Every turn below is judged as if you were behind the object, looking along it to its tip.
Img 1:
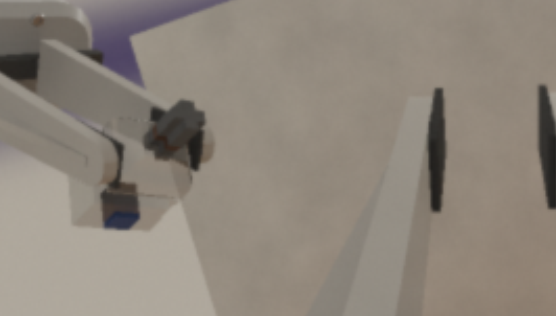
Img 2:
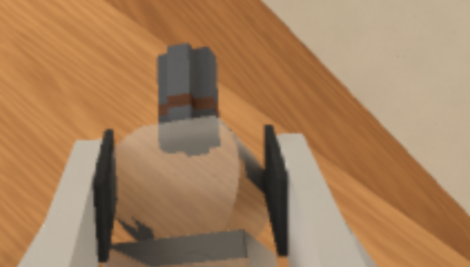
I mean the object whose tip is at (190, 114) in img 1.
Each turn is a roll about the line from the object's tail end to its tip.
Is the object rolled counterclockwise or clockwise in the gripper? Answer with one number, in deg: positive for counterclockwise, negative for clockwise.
+19
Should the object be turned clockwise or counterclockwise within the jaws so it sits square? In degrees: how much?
19° clockwise
